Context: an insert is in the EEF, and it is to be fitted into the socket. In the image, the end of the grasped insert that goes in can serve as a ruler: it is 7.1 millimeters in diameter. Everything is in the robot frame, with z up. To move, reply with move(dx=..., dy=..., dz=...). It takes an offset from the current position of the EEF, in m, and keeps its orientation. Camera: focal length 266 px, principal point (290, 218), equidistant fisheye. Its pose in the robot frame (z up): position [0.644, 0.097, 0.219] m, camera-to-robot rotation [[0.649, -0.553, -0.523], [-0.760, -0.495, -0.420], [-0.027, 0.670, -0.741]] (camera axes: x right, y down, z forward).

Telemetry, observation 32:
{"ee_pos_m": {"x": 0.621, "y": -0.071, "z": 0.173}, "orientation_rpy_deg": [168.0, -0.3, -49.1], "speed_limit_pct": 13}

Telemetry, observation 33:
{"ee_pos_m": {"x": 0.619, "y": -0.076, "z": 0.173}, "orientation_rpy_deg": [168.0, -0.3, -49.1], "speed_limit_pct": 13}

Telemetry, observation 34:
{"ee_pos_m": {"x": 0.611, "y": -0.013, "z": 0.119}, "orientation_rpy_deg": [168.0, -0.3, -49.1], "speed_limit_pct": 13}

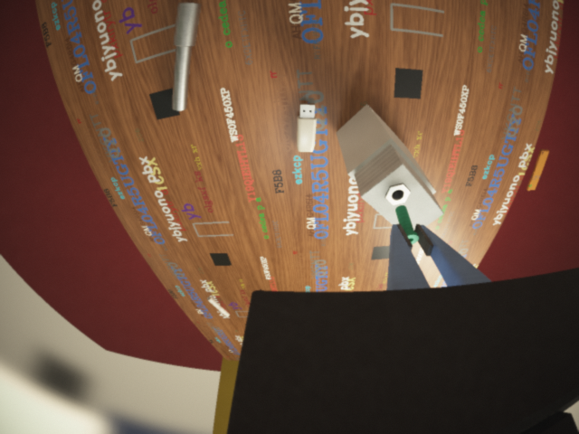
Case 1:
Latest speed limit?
13%

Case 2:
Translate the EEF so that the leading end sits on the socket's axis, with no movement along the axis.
move(dx=0.003, dy=0.002, dz=0.000)

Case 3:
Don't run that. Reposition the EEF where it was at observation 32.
move(dx=0.010, dy=-0.058, dz=0.054)
